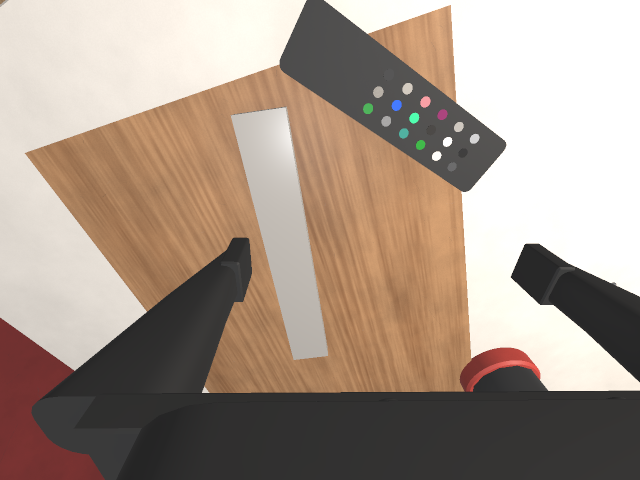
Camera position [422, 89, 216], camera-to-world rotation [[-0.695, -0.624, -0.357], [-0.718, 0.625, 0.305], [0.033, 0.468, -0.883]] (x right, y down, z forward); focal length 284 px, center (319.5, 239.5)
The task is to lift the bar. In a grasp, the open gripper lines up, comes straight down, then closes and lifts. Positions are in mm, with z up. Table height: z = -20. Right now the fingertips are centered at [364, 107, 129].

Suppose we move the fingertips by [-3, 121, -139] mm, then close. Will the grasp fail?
Yes.
